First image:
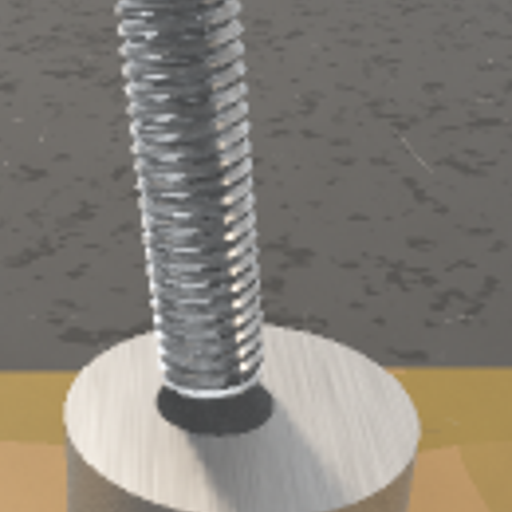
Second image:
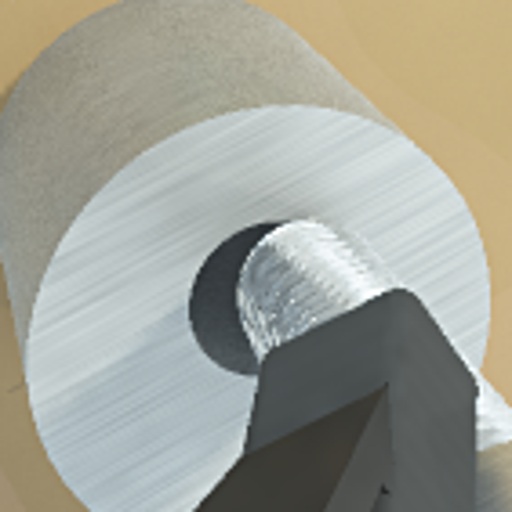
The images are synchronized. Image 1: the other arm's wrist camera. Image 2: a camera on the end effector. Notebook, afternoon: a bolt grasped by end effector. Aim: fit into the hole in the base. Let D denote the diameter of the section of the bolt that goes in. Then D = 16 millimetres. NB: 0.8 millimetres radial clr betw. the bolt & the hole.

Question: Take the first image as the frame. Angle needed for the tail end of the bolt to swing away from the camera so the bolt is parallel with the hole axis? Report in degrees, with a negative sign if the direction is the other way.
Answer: 2
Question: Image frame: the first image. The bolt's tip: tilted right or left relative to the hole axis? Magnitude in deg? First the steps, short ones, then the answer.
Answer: Tip at (212, 372)
50 mm back along its center line: (181, 43)
If it were straight, that would be at (228, 39)
The difference has a component of 46.0 px left
At about 7.82 px/mm, that's 46.0 / 7.82 = 5.9 mm
Its tail end leans asin(5.9 / 50) = 7° that way, so its tip points right
Final answer: 7 deg right
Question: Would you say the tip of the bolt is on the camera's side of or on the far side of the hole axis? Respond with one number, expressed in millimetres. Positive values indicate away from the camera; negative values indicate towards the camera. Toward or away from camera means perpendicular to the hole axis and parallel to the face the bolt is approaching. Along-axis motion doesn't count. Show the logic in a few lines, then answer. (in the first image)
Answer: The first image: tip at (212, 372), hole at (214, 402)
The second image: tip at (307, 288), hole at (269, 299)
Let g be the gap along the axis, d the offset away from the first image's camera, and s the offset to the right in the first image
s ≈ -0.5 mm
In the first image it looks 4.5 mm out along the axis: 0.84 g + 0.54 d = 4.5
In the second image it looks 4.1 mm across the axis (right is positive): 0.99 d - 0.16 s = 4.1
Solving: g = 2.7 mm, d = 4.1 mm
Final answer: 4.1
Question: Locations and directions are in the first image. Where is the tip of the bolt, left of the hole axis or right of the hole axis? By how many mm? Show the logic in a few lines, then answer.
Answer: Tip at (212, 372), hole at (214, 402)
Gap along the axis ≈ 2.7 mm
Pushed straight in, it lands at (212, 387)
Its miss has a component of 3.4 px left
Scale that way ≈ 6.72 px/mm
Offset = 3.4 / 6.72 = 0.5 mm
Final answer: 0.5 mm left
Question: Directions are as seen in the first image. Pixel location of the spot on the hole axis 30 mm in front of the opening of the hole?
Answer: (223, 215)
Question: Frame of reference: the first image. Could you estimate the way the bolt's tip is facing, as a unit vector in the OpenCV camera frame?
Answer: [0.11, 0.86, 0.50]
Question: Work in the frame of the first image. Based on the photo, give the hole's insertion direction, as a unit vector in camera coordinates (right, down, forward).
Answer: [-0.01, 0.87, 0.48]
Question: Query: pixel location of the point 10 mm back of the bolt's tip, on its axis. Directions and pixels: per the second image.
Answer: (325, 314)
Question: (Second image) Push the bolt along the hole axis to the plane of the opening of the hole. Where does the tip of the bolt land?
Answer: (302, 279)
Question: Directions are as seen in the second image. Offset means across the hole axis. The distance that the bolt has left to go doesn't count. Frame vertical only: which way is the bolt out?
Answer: Toward the top
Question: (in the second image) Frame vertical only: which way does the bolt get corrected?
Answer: Toward the bottom
